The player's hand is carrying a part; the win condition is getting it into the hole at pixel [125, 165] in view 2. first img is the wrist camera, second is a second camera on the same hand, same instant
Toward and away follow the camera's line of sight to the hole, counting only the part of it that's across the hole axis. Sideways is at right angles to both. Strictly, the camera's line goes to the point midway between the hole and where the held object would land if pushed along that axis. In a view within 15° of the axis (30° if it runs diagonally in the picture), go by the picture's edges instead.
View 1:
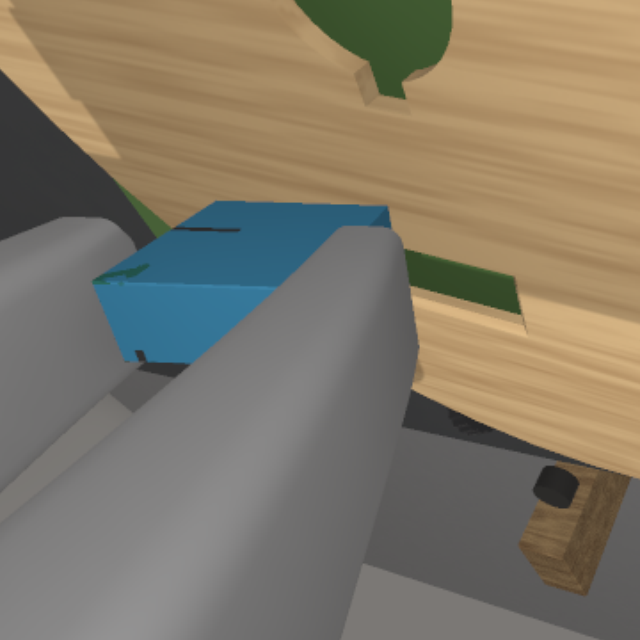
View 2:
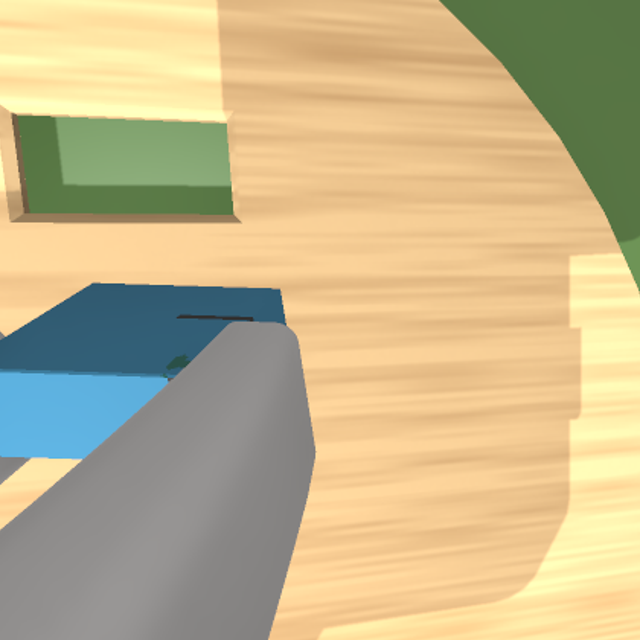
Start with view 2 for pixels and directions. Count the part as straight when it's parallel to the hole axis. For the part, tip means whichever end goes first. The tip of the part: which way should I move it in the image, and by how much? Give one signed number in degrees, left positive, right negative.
17°

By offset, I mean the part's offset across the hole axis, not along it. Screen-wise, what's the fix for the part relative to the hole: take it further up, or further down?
Take it further up on the screen.

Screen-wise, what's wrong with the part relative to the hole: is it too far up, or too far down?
It's too far down on the screen.

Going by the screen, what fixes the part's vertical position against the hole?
Bring it higher

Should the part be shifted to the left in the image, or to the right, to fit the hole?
It should be shifted to the left.

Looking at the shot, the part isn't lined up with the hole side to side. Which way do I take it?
Left

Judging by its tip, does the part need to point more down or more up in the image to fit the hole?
down

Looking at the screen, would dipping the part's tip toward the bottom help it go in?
Yes
